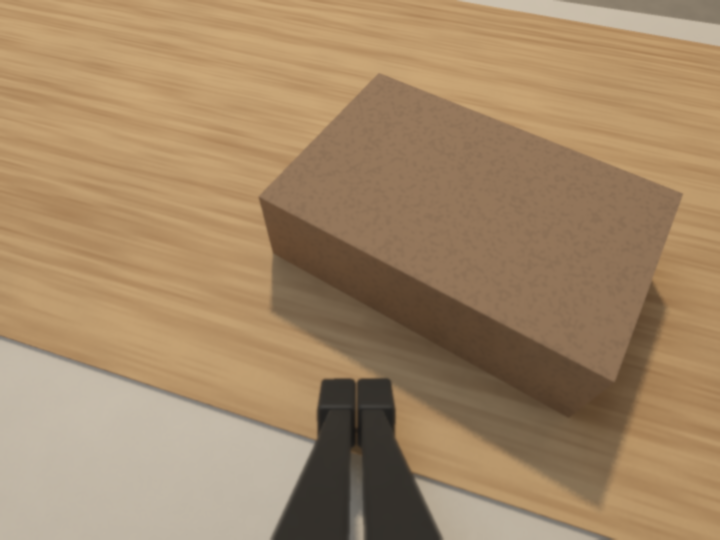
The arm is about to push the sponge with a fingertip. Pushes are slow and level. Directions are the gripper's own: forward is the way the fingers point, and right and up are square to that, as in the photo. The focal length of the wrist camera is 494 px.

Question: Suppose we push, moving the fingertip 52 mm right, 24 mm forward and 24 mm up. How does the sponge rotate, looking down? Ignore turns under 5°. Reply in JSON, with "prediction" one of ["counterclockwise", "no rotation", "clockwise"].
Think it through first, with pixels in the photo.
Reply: The push goes from (356, 397) to (531, 283).
In the photo, it goes mostly right.
The center of mass is at (462, 225). Projected to the push's height, it's at (459, 238).
The push's line passes below the center of mass.
Pushing right, below the center of mass, turns it counterclockwise.
Answer: {"prediction": "counterclockwise"}
